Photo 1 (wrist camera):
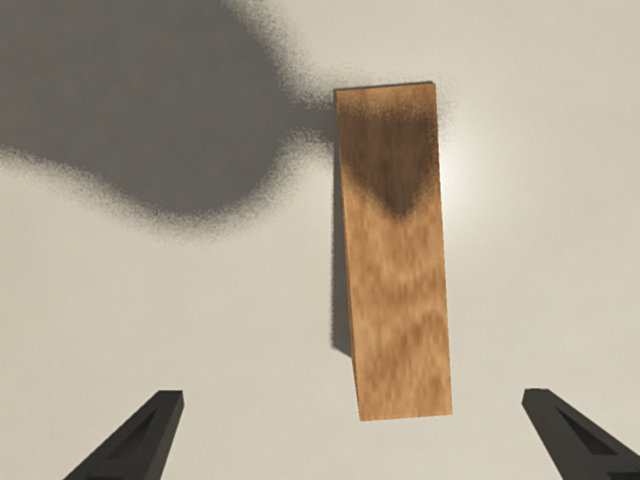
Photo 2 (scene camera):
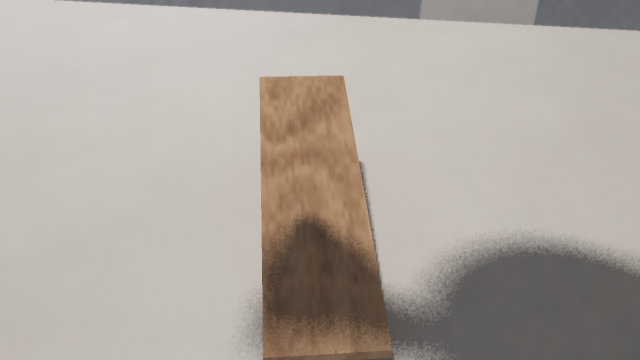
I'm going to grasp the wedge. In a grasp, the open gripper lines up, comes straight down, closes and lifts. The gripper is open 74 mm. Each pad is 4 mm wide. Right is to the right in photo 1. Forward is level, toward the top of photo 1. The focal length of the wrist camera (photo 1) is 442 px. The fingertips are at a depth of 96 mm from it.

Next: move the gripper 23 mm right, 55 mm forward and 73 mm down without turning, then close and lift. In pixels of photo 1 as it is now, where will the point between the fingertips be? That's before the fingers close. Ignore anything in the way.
[408, 101]

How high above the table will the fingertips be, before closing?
15 mm

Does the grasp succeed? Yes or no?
No
